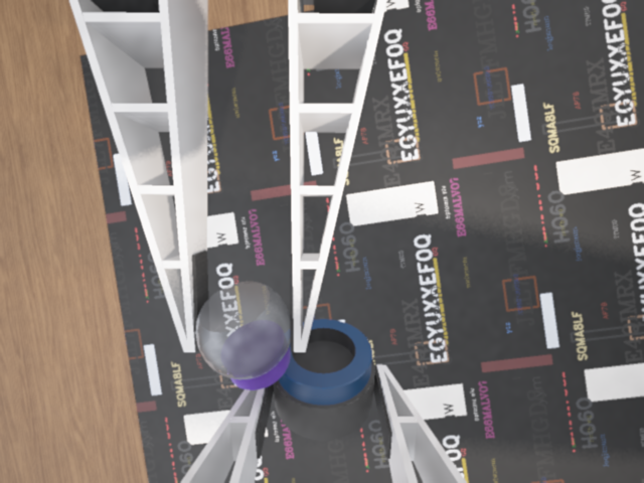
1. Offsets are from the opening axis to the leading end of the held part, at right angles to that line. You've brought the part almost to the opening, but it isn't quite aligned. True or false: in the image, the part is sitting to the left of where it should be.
True

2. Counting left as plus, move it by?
-23.0 mm

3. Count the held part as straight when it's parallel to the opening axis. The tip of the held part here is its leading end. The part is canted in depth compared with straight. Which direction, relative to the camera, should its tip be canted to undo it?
Toward the camera

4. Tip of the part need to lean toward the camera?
Yes

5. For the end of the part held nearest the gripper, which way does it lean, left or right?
left

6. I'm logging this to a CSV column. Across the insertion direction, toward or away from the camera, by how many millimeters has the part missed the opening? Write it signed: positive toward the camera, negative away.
8.3

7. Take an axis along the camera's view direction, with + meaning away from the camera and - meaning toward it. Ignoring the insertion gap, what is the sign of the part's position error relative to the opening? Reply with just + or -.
-
